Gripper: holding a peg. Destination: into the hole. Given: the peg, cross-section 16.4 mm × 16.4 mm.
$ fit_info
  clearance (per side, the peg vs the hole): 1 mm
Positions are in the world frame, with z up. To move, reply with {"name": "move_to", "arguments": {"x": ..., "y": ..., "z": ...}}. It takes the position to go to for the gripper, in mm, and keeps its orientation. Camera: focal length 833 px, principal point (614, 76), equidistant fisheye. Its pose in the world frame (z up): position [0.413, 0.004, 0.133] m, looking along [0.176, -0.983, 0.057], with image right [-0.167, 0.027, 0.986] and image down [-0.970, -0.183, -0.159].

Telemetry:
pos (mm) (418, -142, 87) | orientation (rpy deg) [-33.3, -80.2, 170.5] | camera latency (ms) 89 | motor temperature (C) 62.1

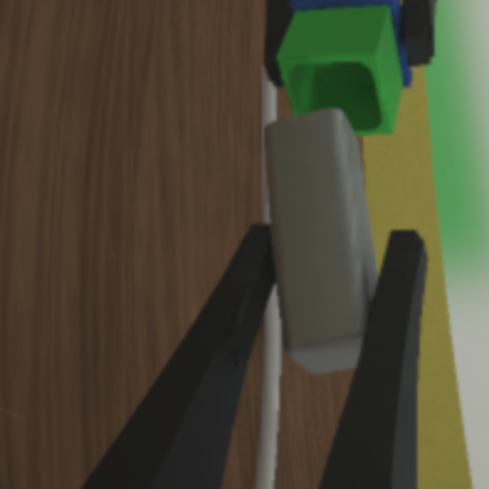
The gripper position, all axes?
(418, -142, 87)

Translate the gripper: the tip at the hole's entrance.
{"name": "move_to", "arguments": {"x": 426, "y": -152, "z": 90}}

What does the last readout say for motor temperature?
62.1 C
